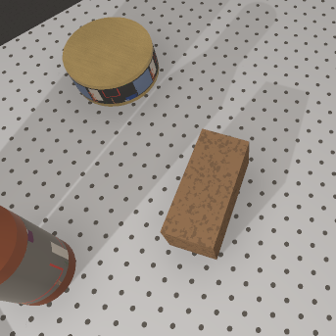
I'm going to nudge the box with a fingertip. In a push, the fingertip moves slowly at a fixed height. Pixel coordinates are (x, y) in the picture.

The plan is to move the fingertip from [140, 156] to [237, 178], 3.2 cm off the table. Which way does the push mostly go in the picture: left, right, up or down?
right

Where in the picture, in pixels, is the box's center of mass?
[209, 193]

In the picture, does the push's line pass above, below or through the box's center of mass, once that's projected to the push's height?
Above it

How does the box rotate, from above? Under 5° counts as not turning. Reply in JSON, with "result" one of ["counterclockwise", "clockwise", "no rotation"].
{"result": "clockwise"}
